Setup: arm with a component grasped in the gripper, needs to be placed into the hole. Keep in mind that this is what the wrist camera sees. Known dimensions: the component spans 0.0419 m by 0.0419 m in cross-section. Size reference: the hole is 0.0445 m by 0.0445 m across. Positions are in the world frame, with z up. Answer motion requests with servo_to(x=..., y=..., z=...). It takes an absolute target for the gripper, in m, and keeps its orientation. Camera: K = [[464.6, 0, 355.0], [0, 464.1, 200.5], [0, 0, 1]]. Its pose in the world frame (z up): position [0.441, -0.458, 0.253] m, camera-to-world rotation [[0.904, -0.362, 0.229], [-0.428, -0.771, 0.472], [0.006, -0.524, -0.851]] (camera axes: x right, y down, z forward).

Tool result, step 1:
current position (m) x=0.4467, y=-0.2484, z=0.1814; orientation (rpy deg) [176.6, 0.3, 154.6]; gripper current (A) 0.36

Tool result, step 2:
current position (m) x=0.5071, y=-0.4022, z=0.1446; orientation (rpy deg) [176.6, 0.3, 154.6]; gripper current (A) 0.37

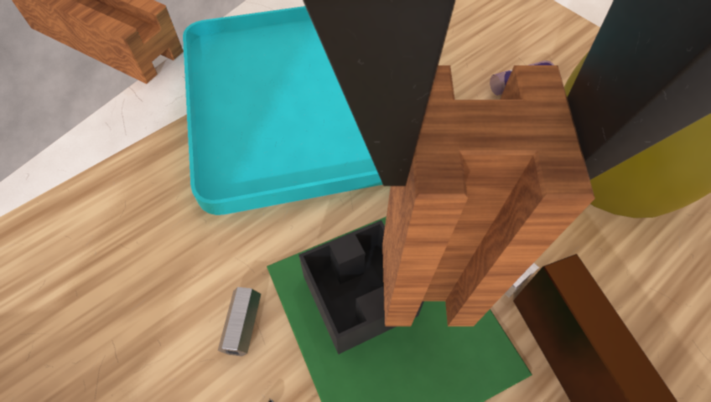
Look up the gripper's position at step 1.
x=0.4467, y=-0.2484, z=0.1814
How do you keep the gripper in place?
servo_to(x=0.5071, y=-0.4022, z=0.1446)
